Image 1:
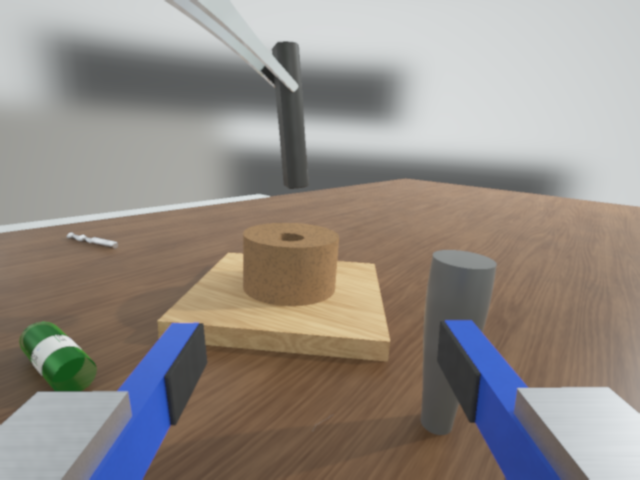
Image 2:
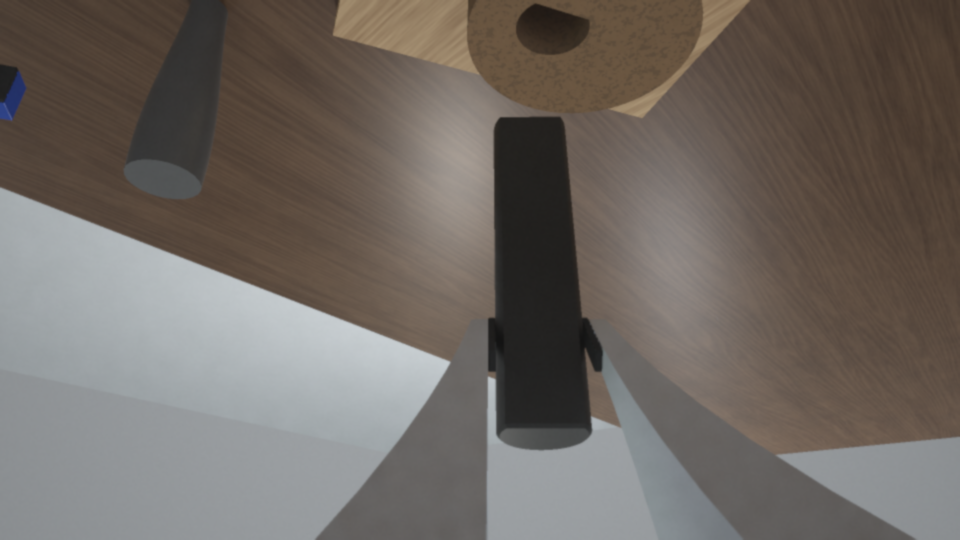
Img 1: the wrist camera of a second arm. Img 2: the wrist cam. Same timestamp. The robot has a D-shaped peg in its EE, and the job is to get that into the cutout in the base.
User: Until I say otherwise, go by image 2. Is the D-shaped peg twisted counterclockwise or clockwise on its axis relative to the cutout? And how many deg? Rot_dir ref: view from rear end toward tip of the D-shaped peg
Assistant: Counterclockwise, 21 deg

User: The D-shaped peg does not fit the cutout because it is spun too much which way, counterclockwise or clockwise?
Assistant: counterclockwise

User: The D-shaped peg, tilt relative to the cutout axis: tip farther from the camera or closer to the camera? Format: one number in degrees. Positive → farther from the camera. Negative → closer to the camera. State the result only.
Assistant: 7

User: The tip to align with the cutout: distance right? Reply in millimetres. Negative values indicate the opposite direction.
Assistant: 8

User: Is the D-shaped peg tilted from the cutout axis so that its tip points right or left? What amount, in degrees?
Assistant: Left, 1 deg
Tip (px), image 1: [294, 186]
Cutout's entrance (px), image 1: [288, 237]
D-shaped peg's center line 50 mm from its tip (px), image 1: [288, 110]
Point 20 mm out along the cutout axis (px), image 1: [289, 210]
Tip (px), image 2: [529, 129]
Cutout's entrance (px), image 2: [552, 28]
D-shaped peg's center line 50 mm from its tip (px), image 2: [536, 278]
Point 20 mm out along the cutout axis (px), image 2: [554, 78]
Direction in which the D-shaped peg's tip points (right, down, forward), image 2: [0.00, -0.84, 0.55]
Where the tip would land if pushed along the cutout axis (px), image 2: [526, 29]
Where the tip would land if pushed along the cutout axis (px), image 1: [292, 239]

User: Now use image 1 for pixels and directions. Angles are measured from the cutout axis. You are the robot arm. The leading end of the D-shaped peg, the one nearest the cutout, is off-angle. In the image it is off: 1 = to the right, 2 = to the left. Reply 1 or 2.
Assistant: 1

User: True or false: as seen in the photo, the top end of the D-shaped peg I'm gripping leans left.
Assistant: True
